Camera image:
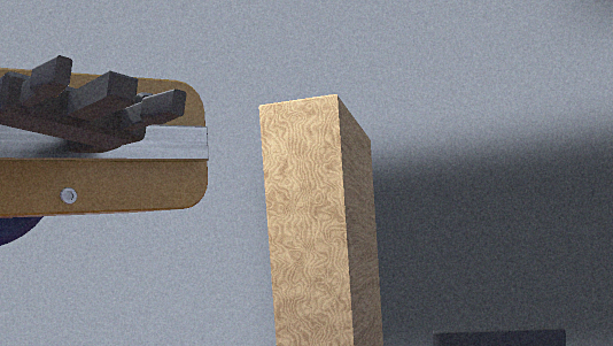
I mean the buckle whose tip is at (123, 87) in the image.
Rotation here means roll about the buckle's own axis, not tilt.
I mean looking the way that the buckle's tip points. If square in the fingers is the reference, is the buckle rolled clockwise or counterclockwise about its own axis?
counterclockwise
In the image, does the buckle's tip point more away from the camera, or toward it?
toward
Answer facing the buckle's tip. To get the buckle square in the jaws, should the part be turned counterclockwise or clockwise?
counterclockwise
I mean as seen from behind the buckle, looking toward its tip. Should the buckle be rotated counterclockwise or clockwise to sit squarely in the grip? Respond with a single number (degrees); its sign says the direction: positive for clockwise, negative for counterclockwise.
12
